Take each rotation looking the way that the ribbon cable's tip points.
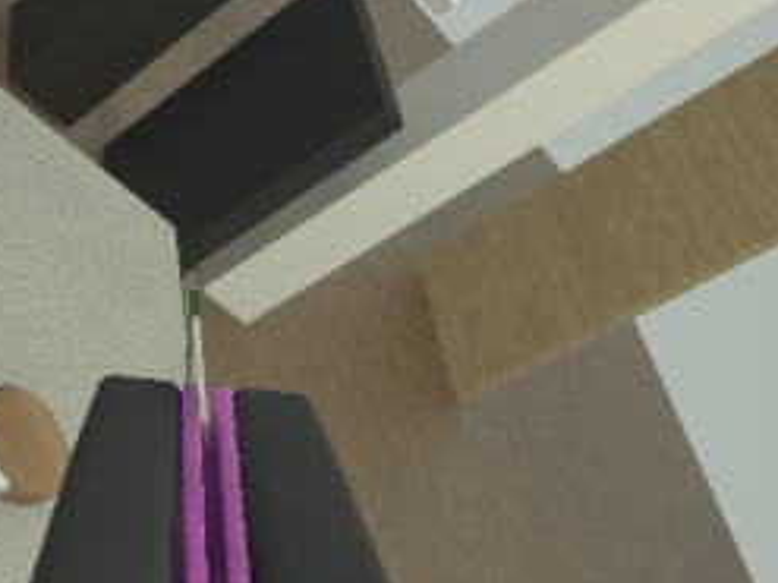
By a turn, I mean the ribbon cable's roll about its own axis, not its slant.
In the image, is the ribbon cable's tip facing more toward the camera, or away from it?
away
